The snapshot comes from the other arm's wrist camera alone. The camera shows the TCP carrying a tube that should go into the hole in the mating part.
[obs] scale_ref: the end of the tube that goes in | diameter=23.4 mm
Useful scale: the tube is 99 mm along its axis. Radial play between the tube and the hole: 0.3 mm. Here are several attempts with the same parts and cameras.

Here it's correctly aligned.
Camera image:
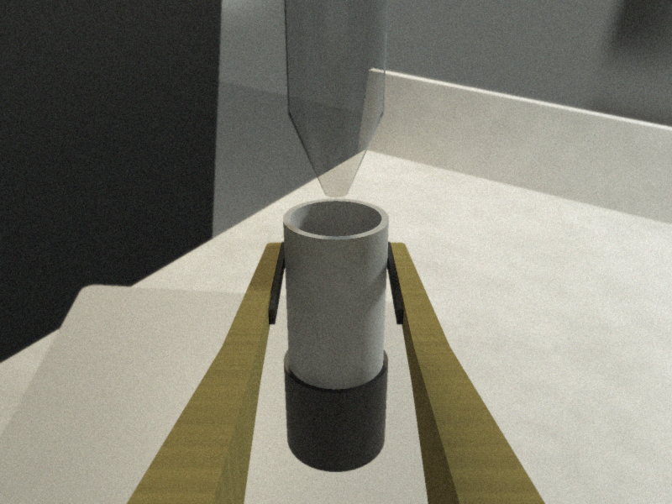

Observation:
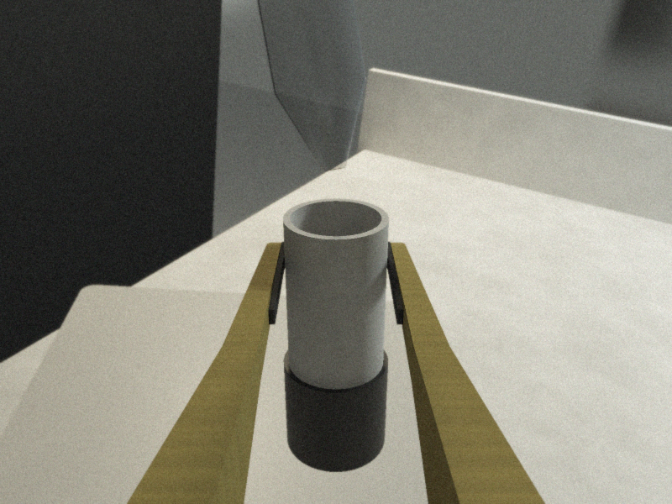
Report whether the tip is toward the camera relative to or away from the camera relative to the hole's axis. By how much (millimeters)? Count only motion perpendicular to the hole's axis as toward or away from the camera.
Away, 2.3 mm
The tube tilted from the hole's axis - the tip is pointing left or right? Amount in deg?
Right, 10 degrees
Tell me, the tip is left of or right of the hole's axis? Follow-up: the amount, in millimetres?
Left, 0.4 mm
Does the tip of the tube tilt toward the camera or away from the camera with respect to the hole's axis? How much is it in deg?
Toward, 16 degrees

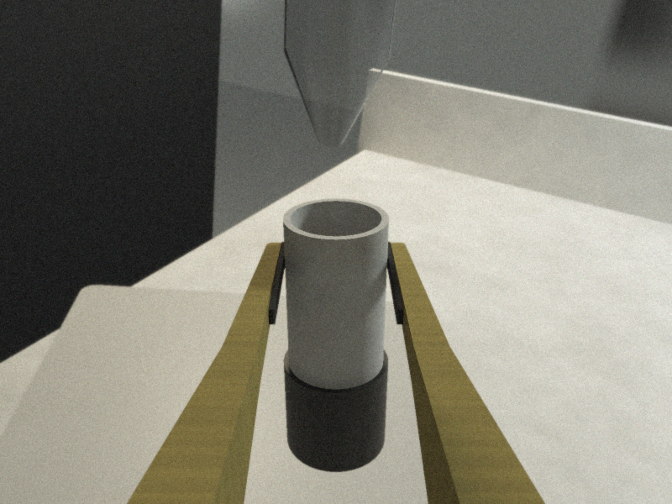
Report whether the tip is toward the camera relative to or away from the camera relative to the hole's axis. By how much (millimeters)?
Toward, 5.9 mm
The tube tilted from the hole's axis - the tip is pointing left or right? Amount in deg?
Left, 4 degrees
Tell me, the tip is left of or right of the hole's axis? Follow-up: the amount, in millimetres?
Left, 1.3 mm
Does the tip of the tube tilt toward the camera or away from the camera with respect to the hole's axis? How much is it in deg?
Away, 8 degrees
